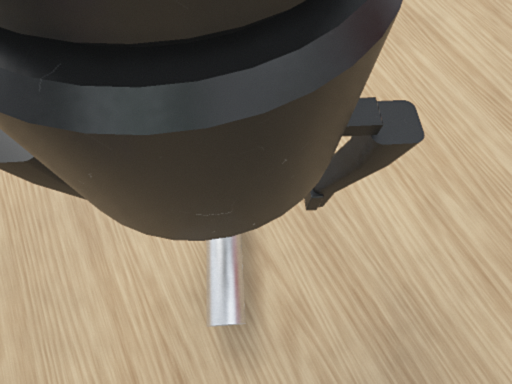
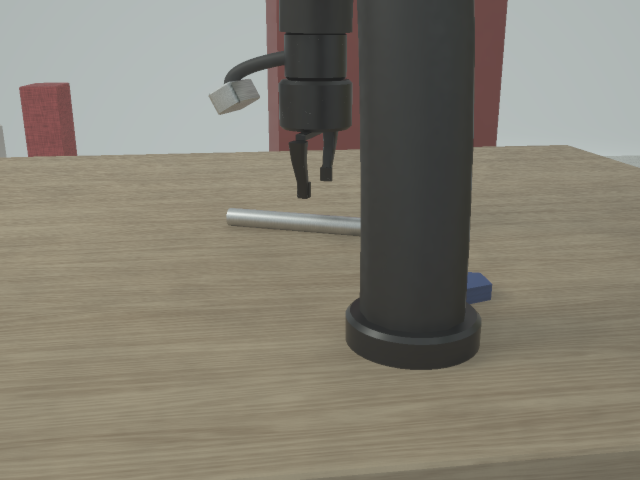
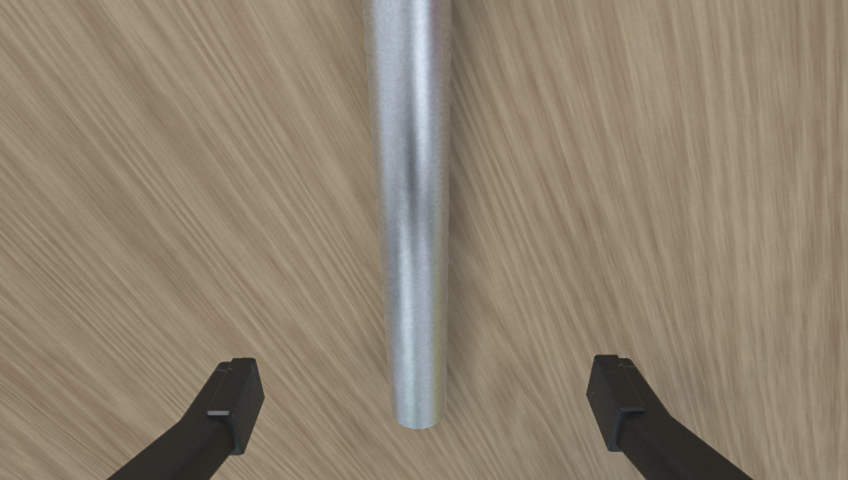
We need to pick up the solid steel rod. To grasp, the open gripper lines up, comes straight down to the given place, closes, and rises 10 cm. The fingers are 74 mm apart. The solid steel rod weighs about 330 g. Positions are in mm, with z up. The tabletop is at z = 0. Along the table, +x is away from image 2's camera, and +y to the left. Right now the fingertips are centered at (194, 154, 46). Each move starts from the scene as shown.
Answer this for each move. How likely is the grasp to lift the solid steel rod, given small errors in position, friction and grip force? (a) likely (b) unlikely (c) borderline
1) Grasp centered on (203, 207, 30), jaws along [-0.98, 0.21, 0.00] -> b
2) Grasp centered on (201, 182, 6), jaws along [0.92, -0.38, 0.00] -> a
